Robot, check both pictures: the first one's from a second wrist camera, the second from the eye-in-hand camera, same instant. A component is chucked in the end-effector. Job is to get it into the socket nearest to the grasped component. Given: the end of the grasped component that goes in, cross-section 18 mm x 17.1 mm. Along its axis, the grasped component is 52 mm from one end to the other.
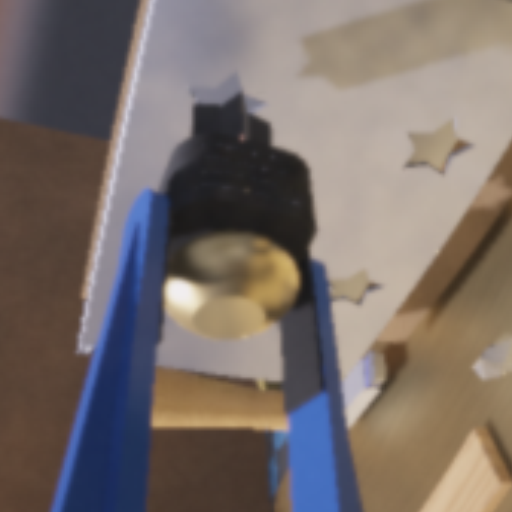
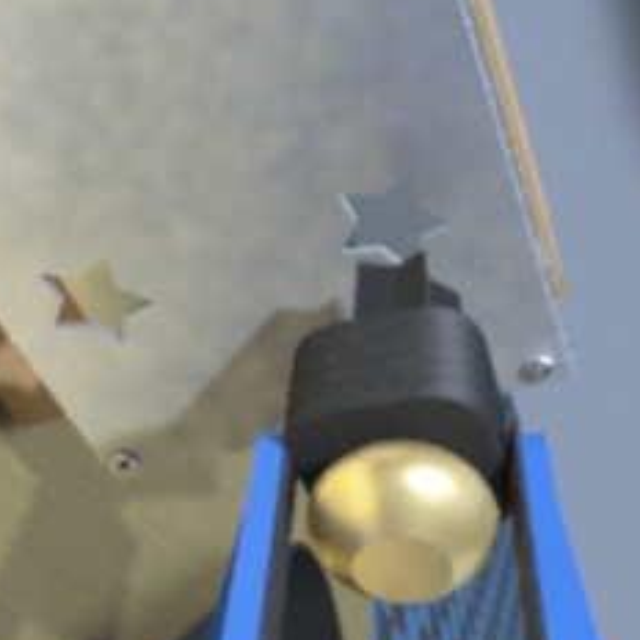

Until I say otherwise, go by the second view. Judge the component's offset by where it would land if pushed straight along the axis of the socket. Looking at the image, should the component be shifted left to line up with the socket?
Yes
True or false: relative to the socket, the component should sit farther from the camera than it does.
False
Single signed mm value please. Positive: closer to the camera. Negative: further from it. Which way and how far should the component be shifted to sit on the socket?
5
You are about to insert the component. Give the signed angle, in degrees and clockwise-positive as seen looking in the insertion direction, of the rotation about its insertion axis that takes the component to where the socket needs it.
-4°
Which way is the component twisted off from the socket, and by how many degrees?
Clockwise, 4°
